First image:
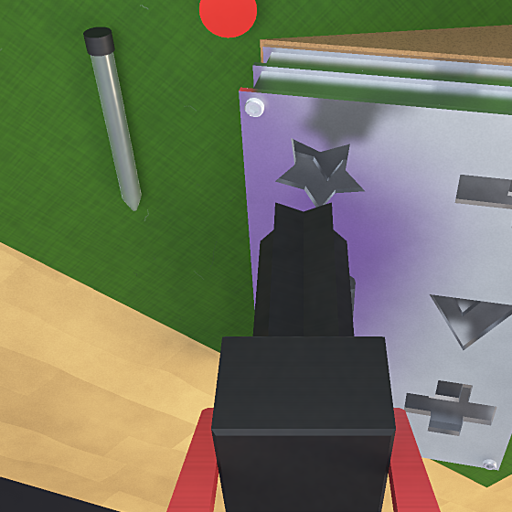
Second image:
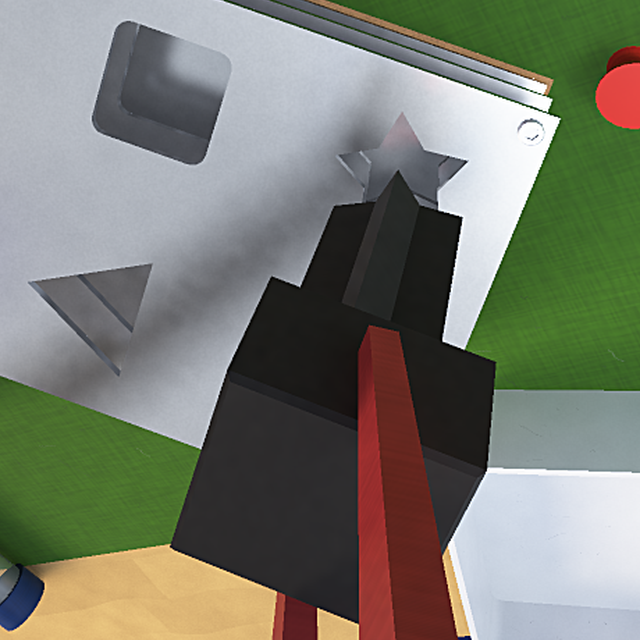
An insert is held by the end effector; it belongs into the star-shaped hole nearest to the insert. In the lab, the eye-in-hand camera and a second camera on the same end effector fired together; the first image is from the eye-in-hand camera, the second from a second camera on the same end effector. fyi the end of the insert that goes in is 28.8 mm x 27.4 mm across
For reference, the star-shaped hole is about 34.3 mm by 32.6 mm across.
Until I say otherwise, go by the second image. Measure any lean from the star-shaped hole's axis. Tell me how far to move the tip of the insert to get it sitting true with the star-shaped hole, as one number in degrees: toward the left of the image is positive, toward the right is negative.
4°

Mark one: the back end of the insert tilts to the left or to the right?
left

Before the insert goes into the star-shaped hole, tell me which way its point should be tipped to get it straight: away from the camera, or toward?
Away

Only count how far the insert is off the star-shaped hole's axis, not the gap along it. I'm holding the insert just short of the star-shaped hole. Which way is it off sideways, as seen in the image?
Right.

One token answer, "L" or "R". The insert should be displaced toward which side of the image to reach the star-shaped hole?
L
